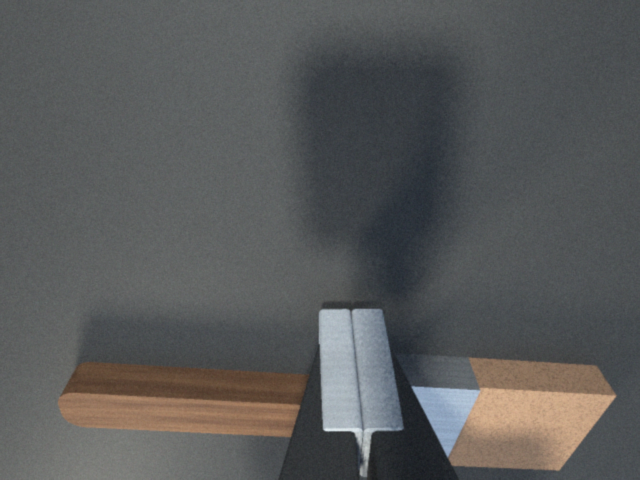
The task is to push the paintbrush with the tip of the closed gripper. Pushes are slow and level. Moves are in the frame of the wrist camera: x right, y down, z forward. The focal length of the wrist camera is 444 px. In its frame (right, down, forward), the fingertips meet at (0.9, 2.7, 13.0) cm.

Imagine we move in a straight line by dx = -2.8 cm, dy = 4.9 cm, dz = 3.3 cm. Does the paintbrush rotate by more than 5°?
Yes

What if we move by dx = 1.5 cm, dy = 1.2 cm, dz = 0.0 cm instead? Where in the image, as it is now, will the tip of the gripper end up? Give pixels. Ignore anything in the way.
(400, 374)

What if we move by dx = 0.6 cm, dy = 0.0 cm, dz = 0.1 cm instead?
(371, 333)

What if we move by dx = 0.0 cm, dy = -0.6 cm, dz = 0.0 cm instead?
(349, 310)
